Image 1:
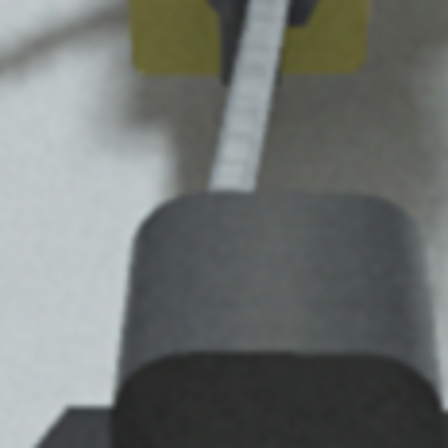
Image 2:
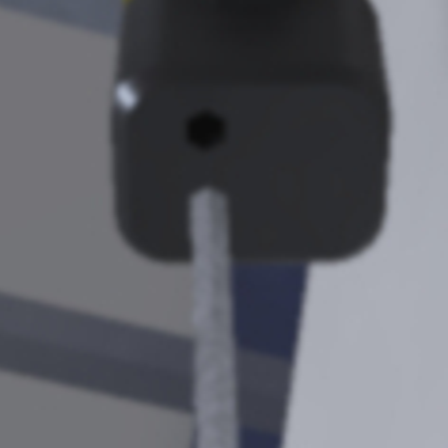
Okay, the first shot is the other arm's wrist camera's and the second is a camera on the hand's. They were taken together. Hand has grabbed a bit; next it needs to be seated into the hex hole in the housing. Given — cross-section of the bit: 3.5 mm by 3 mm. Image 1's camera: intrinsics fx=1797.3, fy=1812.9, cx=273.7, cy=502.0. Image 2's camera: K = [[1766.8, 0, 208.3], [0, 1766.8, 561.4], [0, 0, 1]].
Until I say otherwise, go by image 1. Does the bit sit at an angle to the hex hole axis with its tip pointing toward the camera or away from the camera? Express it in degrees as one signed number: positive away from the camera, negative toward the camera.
-1.3

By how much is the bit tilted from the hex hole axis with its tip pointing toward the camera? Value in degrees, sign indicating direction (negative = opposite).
1.3

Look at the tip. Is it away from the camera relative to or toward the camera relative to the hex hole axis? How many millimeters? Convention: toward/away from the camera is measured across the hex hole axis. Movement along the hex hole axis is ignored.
0 mm

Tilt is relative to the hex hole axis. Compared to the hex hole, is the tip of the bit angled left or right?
Left.

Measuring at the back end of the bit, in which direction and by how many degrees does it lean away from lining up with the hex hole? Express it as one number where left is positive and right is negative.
-4.4°

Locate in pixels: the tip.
(227, 205)

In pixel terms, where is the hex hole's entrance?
(214, 287)

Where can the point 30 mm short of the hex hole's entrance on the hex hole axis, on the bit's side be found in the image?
(225, 89)

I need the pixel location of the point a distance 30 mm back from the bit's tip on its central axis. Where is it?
(261, 38)

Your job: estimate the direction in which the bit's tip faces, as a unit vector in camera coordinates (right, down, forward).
[-0.08, 0.63, -0.77]

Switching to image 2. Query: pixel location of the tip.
(208, 203)

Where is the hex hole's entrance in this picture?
(205, 130)

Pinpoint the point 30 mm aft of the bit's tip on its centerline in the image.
(216, 431)

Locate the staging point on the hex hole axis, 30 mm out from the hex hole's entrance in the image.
(202, 311)

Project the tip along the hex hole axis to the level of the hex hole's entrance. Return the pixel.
(209, 137)

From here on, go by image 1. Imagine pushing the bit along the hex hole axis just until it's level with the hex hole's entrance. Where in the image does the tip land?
(223, 292)

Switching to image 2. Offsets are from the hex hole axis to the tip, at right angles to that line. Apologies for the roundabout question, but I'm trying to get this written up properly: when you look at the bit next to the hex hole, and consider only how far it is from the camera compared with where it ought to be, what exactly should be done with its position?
Move it closer to the camera

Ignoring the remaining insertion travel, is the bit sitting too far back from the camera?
Yes.
